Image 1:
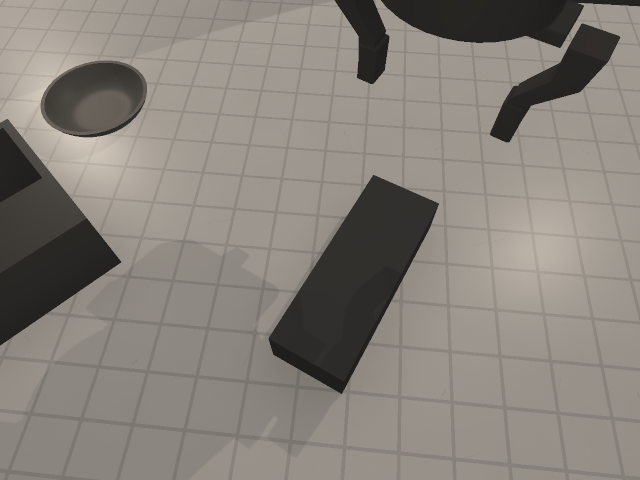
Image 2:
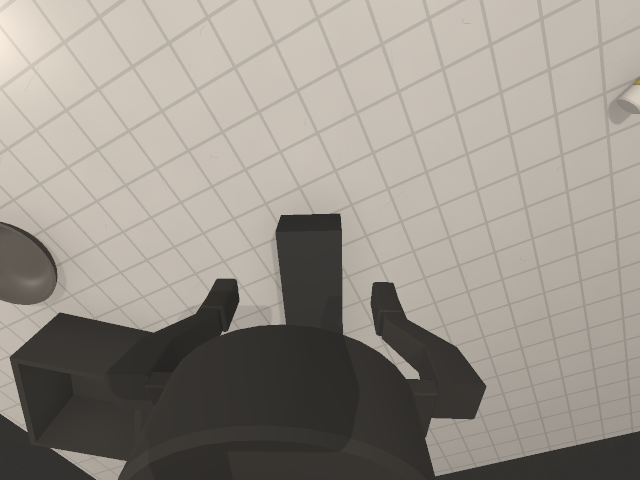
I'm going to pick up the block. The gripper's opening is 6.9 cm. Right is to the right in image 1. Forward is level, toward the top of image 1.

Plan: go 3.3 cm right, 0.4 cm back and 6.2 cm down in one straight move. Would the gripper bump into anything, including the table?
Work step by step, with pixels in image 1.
Path of the gripper's tip: (434, 100) to (466, 176)
Height above the table: 11.1 cm to 4.9 cm
Nothing is in the way.
Answer: No.
